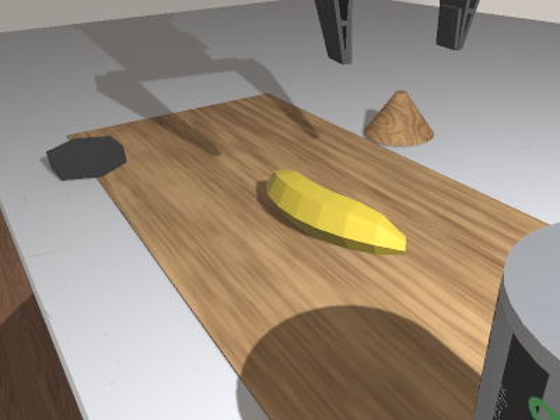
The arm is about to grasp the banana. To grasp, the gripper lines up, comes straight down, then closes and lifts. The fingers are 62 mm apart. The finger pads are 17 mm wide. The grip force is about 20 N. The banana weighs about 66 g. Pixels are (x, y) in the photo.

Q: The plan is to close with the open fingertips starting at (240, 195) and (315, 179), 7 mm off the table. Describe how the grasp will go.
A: It's held firmly, and lifts cleanly.
